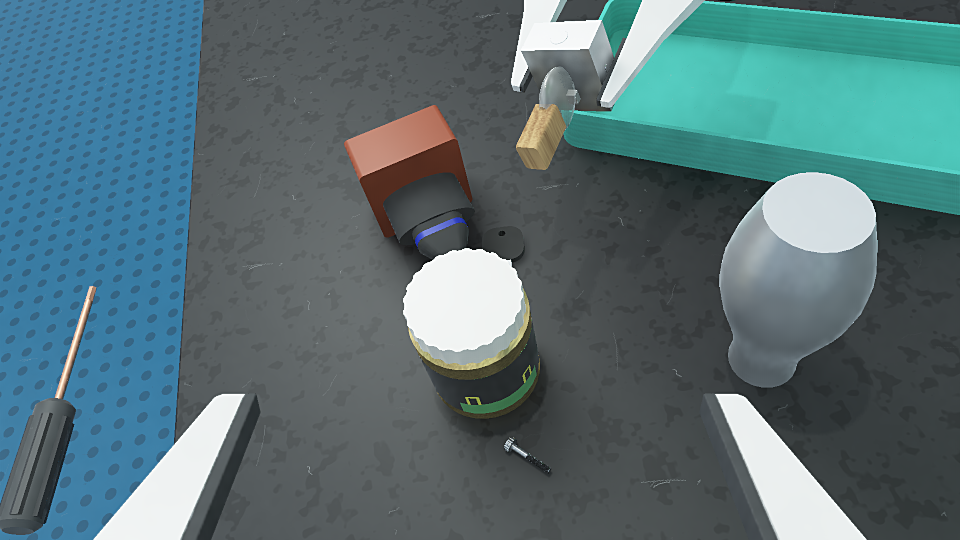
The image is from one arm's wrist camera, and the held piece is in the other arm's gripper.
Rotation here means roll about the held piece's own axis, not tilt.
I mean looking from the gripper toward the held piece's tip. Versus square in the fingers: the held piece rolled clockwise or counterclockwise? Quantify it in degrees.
Clockwise, 12°
